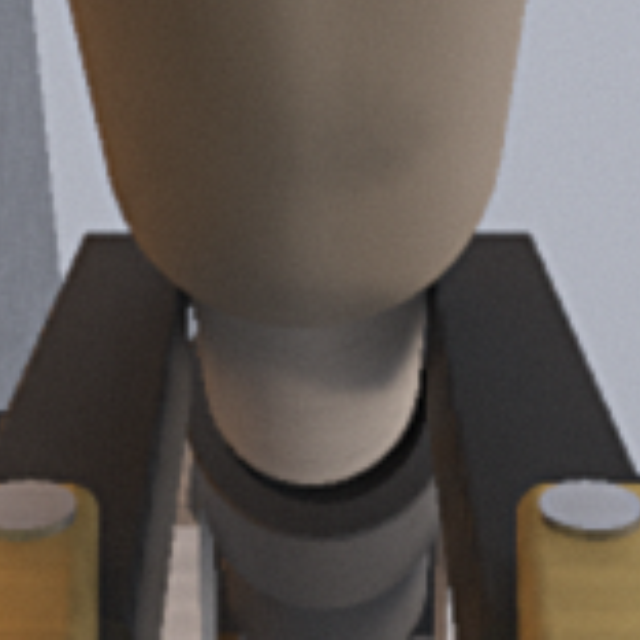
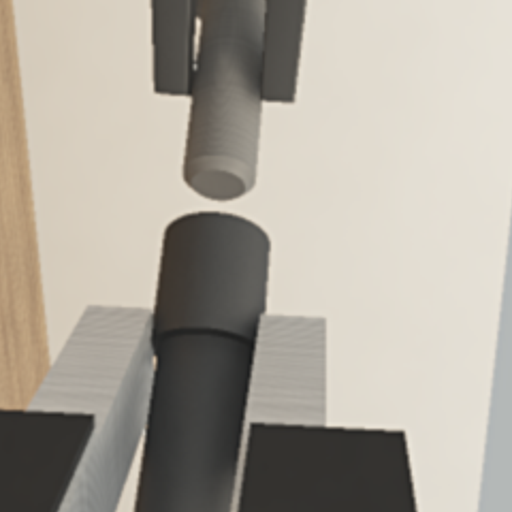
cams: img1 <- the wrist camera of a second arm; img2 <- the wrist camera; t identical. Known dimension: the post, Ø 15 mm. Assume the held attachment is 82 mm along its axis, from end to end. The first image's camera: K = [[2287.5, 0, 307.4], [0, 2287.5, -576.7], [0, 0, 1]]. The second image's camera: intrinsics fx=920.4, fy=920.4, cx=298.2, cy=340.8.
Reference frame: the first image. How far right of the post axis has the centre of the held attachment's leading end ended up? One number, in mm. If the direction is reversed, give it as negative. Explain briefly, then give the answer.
Leading end at (322, 387), post at (311, 377)
Gap along the axis ≈ 11.2 mm
Pushed straight on, it lands at (321, 344)
Its miss has a component of 10.3 px right
Scale that way ≈ 14.11 px/mm
Offset = 10.3 / 14.11 = 0.7 mm
Answer: 0.7
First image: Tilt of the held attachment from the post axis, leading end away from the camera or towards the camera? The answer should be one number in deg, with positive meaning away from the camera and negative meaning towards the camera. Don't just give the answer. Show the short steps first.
Leading end at (322, 387)
50 mm back along its center line: (325, 537)
If it were straight, that would be at (325, 537)
The difference has a component of 0.0 px away from the camera
At about 11.8 px/mm, that's 0.0 / 11.8 = 0.0 mm
Its tail end leans asin(0.0 / 50) = 0° that way
Answer: 0
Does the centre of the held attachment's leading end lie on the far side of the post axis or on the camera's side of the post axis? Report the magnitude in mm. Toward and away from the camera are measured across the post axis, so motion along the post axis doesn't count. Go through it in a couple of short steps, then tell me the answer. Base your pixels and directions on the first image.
The first image: leading end at (322, 387), post at (311, 377)
The second image: leading end at (217, 239), post at (218, 185)
Let g be the gap along the axis, d the offset away from the first image's camera, and s the offset to the right in the first image
s ≈ 0.7 mm
In the first image it looks 0.8 mm out along the axis: 0.26 g - 0.97 d + 0.01 s = 0.8
In the second image it looks 10.4 mm out along the axis: 0.83 g + 0.56 d - 0.05 s = 10.4
Solving: g = 11.1 mm, d = 2.2 mm
Answer: Far side, 2.2 mm
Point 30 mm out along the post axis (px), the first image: (315, 480)
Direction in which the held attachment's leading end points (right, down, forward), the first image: [-0.01, -0.61, -0.79]
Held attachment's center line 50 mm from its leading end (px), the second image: (192, 486)
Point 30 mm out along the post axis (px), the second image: (204, 320)
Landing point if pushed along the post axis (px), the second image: (222, 192)
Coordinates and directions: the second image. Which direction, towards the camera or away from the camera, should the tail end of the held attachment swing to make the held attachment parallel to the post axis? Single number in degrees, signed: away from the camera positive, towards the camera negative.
0
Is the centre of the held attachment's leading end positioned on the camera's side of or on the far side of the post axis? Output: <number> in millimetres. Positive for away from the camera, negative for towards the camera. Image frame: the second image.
2.1
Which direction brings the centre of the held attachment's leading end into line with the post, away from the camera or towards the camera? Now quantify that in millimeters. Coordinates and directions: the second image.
Towards, 2.1 mm
